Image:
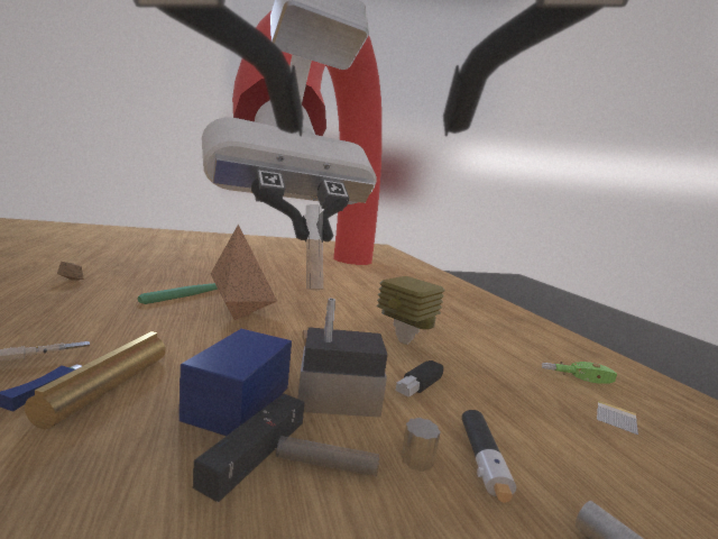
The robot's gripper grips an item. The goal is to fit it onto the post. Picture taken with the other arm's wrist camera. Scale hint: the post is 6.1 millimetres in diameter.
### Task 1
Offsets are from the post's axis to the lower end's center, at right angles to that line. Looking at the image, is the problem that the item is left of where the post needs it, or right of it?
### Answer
It's left of it.

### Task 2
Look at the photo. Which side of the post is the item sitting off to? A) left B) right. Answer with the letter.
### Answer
A

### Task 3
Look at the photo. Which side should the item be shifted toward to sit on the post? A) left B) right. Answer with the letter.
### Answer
B

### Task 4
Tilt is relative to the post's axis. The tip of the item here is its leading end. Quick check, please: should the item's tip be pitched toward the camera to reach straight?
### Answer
No

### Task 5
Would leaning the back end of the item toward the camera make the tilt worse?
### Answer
No

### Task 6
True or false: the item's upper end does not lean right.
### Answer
true
